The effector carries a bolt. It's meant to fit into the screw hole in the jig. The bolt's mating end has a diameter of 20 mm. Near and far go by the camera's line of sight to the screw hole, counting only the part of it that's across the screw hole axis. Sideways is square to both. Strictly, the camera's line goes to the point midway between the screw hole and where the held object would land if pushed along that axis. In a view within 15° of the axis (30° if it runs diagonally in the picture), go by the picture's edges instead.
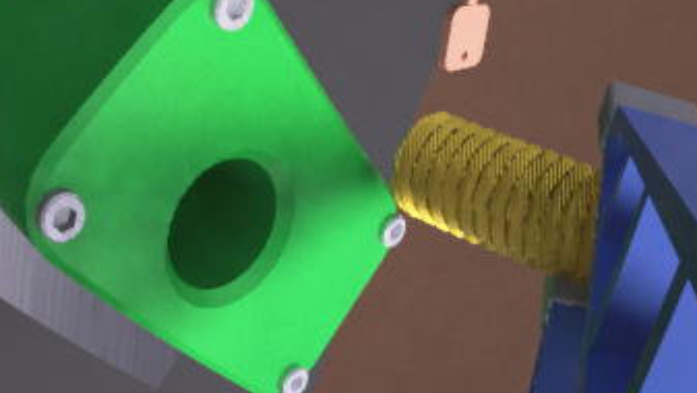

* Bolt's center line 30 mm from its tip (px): (567, 219)
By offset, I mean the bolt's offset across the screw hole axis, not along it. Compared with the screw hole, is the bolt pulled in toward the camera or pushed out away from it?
Pushed out
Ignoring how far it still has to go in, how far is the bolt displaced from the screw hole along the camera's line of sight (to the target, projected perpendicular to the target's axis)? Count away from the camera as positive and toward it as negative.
+37 mm
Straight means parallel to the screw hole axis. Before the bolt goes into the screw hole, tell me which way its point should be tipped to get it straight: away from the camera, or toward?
Toward
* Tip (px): (425, 162)
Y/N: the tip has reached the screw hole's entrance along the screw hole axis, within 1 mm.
Yes
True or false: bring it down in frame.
True
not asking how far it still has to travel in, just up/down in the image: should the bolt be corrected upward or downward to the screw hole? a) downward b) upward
a
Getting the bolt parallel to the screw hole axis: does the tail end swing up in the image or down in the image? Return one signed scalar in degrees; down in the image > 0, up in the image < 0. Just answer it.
1
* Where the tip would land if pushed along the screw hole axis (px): (422, 161)
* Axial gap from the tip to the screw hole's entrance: 1 mm
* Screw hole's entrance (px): (233, 231)
